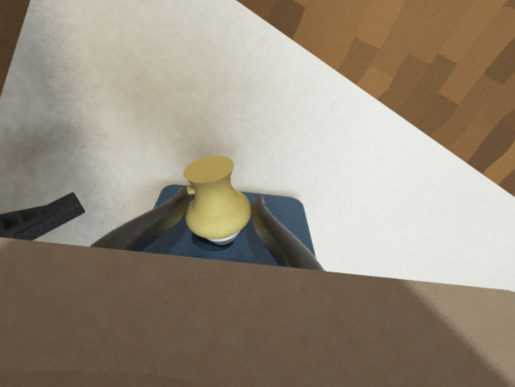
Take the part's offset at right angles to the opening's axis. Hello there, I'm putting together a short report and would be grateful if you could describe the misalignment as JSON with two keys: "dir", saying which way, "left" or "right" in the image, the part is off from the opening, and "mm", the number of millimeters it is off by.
{"dir": "right", "mm": 6}
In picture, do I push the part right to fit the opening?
No
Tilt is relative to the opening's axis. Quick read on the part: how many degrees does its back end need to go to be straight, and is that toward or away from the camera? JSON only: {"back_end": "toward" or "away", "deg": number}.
{"back_end": "away", "deg": 6}
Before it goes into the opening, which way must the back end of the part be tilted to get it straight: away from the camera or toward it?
The back end must be tilted 6° away from the camera.
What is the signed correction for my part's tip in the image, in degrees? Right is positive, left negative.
-14°
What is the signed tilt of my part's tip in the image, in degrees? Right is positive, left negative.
14°
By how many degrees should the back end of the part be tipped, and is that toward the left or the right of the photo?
14°, toward the right.
